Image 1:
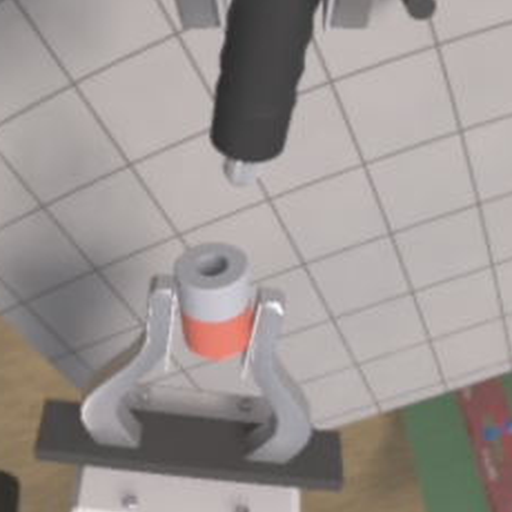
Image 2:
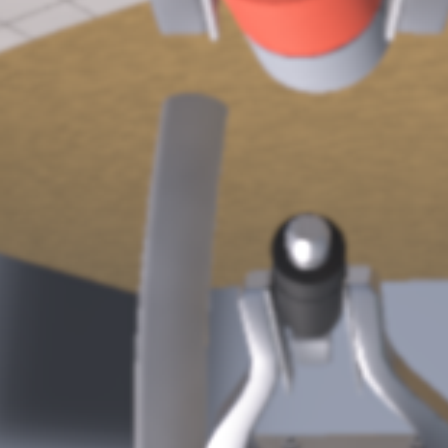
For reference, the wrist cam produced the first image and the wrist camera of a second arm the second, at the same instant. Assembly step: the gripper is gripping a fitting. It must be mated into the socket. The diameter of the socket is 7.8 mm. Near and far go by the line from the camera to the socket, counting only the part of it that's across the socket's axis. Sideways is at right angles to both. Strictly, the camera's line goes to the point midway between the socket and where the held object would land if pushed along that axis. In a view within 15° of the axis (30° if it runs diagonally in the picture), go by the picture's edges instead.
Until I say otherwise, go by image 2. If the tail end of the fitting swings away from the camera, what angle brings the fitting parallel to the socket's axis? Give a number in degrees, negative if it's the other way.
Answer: 1

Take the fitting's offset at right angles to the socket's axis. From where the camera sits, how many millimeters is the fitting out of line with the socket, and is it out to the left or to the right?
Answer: 14.9 mm, to the left

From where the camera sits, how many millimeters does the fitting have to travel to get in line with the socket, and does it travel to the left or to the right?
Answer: 14.9 mm, to the right

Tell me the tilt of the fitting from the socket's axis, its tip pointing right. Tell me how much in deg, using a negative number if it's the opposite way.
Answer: 11

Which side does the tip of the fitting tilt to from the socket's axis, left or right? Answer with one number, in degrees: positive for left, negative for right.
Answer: -11

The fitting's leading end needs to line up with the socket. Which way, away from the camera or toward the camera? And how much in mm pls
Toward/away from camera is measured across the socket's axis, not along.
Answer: Away, 11.4 mm
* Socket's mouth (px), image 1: (211, 264)
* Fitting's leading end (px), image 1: (240, 178)
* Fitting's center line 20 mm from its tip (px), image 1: (257, 86)
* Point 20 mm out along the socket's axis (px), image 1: (205, 194)
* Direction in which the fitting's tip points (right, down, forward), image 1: [-0.18, 0.54, 0.82]
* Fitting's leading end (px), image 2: (307, 229)
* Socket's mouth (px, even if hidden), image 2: (323, 30)
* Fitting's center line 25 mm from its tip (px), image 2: (309, 277)
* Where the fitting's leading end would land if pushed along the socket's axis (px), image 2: (254, 158)
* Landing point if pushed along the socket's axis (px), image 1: (246, 316)
